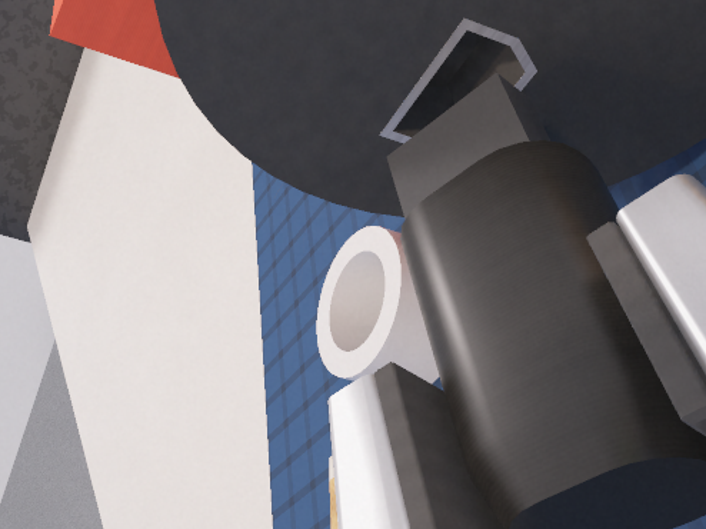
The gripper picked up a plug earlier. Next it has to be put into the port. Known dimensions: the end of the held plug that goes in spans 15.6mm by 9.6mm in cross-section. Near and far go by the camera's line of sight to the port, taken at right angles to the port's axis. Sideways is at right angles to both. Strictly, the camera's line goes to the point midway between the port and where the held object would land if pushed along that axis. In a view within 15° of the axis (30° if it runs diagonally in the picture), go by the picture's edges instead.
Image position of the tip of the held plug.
(465, 134)

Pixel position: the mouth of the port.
(462, 94)

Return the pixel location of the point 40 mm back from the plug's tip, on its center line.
(592, 447)

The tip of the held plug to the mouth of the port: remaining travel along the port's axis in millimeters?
7.5 mm

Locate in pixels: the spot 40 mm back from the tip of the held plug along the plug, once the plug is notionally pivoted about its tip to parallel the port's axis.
(595, 436)

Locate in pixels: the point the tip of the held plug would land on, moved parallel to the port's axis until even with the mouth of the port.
(449, 96)

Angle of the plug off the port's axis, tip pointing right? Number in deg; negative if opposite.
1

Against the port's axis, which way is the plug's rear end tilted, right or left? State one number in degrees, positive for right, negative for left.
-1

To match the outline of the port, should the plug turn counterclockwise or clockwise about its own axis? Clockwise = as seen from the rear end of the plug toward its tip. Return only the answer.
Counterclockwise

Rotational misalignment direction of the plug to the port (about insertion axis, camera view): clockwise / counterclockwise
clockwise

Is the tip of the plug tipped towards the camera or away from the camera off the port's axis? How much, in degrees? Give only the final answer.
Towards, 2°

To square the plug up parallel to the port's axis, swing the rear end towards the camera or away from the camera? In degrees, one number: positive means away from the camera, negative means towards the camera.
-2

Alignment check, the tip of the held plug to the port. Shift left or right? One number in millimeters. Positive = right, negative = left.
1.5

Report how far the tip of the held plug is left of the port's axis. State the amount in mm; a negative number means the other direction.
1.5
